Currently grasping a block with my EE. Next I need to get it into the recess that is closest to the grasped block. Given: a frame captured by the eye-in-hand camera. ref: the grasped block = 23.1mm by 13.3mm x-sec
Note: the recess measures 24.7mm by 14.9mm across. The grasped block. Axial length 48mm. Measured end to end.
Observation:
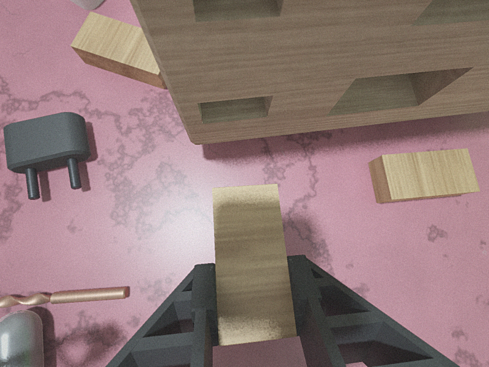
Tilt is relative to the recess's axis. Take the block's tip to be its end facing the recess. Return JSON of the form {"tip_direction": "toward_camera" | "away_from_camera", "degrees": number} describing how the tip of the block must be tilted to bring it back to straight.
{"tip_direction": "toward_camera", "degrees": 6}

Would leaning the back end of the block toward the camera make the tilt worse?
Yes

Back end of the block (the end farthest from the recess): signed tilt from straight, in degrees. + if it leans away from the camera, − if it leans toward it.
-6°

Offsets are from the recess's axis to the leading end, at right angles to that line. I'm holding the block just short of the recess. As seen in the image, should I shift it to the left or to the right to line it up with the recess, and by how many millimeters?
To the right, 1.3 mm

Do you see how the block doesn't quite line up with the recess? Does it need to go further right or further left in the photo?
It needs to go further right.

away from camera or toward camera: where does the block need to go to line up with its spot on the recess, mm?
toward camera, 11.9 mm

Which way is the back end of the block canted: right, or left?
It's canted left.
